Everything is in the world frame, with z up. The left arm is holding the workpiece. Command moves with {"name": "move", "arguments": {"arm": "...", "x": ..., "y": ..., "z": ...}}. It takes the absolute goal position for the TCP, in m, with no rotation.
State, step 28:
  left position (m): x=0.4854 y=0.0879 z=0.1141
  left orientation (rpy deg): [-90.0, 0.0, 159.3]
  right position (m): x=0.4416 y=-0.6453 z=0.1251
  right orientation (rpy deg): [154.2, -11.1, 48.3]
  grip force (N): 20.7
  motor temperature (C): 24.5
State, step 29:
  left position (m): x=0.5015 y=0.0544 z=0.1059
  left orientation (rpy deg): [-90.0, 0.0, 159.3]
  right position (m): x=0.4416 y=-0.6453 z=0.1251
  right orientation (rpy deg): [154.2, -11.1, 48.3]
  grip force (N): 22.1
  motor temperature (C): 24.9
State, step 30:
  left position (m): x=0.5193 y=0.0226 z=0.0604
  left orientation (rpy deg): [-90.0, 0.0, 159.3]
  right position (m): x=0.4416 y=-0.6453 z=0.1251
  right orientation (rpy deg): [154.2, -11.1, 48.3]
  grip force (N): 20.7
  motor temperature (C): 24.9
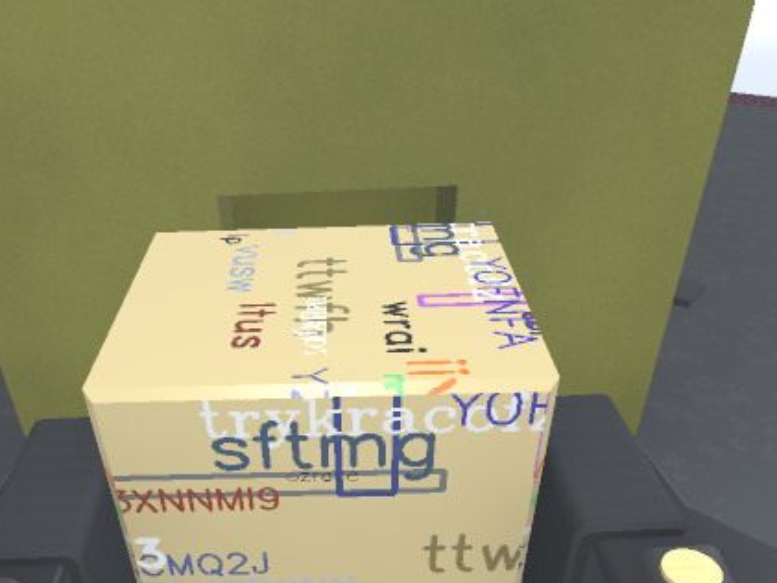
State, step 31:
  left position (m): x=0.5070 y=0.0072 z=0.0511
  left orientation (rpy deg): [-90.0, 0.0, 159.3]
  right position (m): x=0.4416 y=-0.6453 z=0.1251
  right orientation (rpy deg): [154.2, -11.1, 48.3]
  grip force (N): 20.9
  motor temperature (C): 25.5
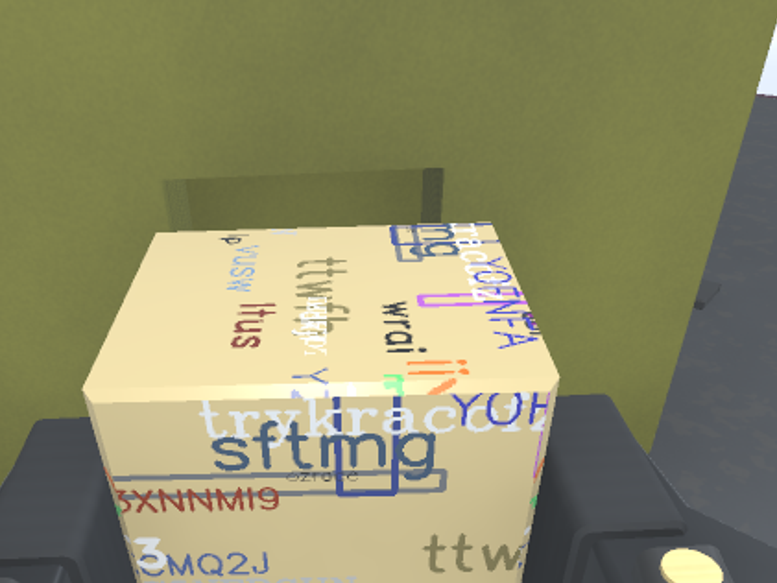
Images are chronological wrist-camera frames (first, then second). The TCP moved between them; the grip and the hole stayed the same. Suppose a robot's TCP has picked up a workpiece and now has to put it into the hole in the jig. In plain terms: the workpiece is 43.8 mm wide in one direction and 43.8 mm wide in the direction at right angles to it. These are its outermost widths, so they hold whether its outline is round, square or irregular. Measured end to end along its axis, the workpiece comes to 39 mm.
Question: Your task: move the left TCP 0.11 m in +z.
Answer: {"name": "move", "arguments": {"arm": "left", "x": 0.5070, "y": 0.0072, "z": 0.1611}}
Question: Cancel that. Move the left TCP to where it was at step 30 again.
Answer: {"name": "move", "arguments": {"arm": "left", "x": 0.5193, "y": 0.0226, "z": 0.0604}}
